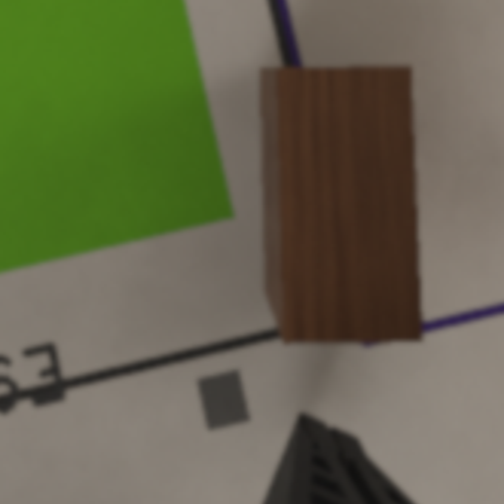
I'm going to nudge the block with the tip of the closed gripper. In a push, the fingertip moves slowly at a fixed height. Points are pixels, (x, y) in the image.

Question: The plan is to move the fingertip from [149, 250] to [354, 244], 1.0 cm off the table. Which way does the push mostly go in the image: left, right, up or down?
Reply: right

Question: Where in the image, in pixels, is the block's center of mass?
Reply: [331, 188]

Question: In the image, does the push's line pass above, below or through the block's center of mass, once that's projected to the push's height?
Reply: Below it

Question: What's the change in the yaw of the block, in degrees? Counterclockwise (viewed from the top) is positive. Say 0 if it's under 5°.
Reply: 56
